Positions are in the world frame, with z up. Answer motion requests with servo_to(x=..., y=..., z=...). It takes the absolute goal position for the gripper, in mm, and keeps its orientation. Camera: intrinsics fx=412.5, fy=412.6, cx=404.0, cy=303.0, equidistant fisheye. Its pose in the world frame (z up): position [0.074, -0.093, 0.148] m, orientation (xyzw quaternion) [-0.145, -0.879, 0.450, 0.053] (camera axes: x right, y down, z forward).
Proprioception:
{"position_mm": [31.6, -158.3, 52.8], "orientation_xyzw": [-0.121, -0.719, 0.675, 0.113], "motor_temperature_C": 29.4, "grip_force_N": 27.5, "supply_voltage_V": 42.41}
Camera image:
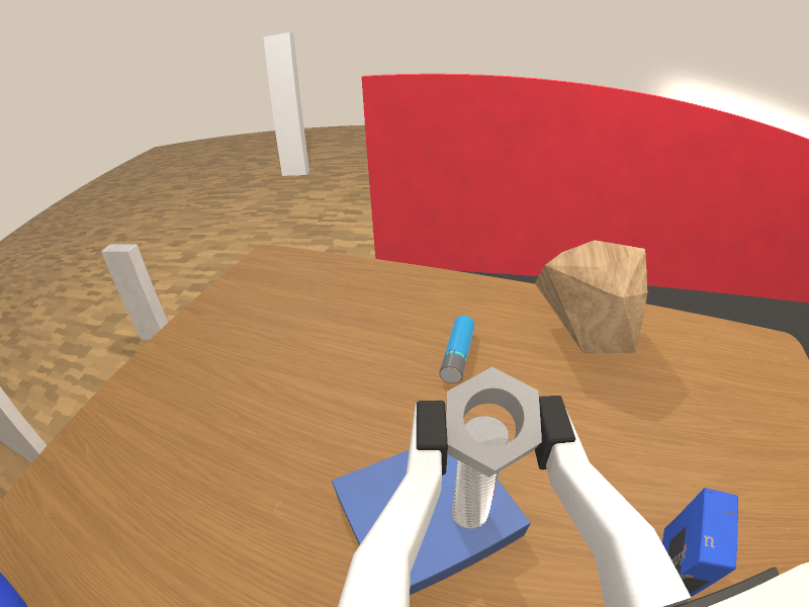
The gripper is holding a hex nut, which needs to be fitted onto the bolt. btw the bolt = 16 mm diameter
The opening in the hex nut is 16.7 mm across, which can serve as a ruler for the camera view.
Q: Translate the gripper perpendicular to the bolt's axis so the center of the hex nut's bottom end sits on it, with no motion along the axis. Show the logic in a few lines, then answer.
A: Now at [31.6, -158.3, 52.8]
Move by [-1.1, -2.9, 0.0]
x: 31.6 - 1.1 = 30.5
y: -158.3 - 2.9 = -161.2
z: 52.8 + 0.0 = 52.8
Answer: servo_to(x=30.5, y=-161.2, z=52.8)

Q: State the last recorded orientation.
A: [-0.121, -0.719, 0.675, 0.113]

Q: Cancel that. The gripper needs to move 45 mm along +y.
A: servo_to(x=31.6, y=-113.3, z=52.8)
